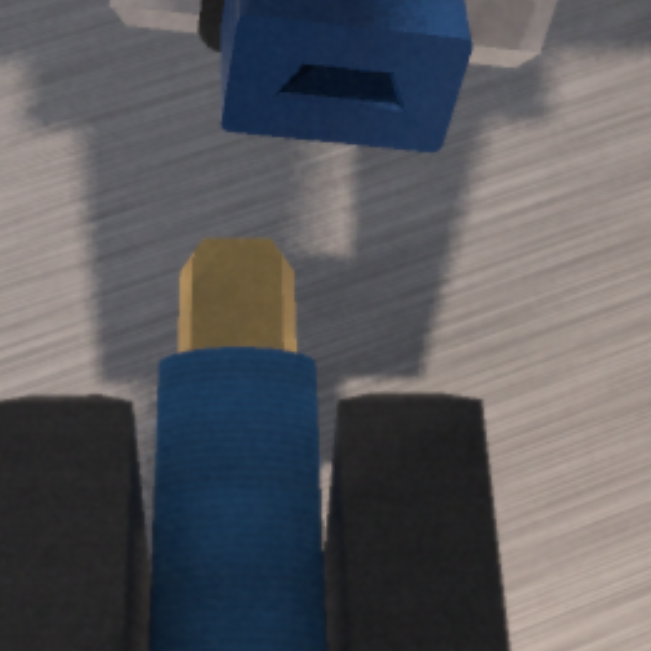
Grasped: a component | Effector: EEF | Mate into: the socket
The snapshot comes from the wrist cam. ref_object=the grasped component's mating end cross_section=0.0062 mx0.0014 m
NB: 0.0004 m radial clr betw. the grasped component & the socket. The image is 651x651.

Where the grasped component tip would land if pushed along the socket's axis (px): [234, 72]

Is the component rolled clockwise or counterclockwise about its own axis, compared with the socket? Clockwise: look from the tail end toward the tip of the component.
Counterclockwise

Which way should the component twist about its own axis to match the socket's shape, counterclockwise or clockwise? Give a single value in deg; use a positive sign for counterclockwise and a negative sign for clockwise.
-8
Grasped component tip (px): [237, 245]
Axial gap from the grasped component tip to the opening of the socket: 15.3 mm
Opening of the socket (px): [343, 86]
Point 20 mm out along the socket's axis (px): [363, 320]
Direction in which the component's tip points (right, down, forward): [0.00, -0.81, 0.58]
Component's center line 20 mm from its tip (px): [237, 540]
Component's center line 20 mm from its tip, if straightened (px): [241, 538]

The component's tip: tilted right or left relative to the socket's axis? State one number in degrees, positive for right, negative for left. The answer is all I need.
1

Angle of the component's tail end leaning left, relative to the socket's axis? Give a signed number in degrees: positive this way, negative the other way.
1

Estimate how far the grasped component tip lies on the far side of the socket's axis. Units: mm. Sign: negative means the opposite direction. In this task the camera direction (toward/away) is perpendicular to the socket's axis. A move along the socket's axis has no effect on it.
-1.6

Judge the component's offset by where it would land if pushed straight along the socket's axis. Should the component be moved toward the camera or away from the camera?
away from the camera
